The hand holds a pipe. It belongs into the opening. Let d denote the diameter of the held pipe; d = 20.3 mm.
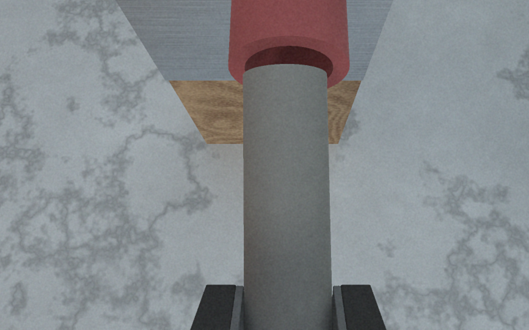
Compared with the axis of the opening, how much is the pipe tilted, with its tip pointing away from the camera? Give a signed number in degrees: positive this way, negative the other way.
-13

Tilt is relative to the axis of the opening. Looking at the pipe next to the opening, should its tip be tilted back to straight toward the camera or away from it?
Its tip should be tilted back away from the camera.

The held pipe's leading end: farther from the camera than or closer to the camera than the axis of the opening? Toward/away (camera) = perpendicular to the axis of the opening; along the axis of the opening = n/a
Closer

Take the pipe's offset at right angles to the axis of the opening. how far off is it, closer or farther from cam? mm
closer, 5.9 mm

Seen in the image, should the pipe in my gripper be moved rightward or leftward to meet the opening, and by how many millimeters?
Rightward, 1.0 mm

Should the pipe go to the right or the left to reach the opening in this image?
The right

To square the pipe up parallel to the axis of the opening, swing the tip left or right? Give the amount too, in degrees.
Right, 1 degree
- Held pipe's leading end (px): (284, 76)
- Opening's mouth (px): (288, 69)
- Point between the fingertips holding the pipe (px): (288, 302)
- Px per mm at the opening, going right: 3.9
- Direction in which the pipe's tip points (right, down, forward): [-0.01, -1.00, 0.09]
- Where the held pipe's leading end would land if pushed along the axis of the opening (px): (285, 58)
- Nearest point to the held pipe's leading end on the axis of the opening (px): (288, 87)
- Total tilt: 13 degrees
